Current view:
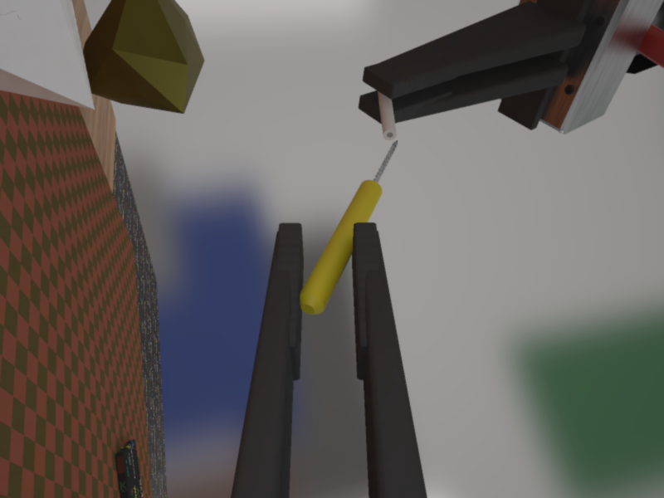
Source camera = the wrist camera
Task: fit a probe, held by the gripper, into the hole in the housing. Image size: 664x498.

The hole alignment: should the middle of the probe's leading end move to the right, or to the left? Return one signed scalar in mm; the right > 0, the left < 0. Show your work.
Tip at (397, 140), hole at (389, 135)
Gap along the axis ≈ 1.5 mm
Pushed straight in, it lands at (396, 137)
Its miss has a component of 6.3 px to the right
Scale that way ≈ 2.84 px/mm
Offset = 6.3 / 2.84 = 2.2 mm
Answer: -2.2
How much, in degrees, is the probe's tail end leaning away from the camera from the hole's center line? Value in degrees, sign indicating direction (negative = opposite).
-9
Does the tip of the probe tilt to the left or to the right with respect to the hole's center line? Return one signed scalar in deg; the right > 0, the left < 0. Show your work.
Tip at (397, 140)
50 mm back along its center line: (350, 227)
If it were straight, that would be at (412, 245)
The difference has a component of 58.2 px to the left
At about 3.46 px/mm, that's 58.2 / 3.46 = 16.8 mm
Its tail end leans asin(16.8 / 50) = 20° that way, so its tip points to the right
Answer: 20
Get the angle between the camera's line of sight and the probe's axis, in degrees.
34°
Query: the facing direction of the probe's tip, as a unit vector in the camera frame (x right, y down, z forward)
[0.35, -0.65, 0.68]
